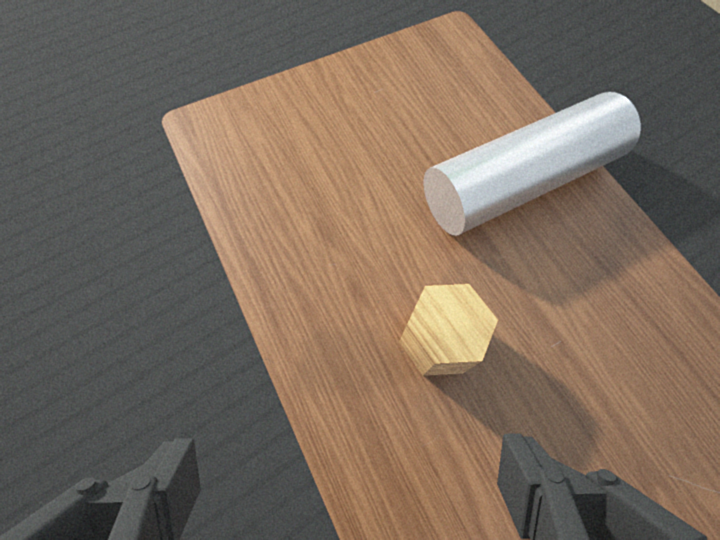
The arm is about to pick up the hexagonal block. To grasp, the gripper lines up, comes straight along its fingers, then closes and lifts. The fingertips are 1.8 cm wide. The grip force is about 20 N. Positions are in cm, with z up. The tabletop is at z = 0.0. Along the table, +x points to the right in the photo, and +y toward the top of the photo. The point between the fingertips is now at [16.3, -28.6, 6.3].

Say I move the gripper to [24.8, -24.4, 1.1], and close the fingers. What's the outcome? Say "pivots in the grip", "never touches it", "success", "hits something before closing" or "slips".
hits something before closing

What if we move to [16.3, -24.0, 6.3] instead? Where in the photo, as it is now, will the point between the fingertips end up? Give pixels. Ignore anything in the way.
[351, 327]

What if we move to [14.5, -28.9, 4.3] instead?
[302, 466]

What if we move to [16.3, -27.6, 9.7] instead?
[350, 424]
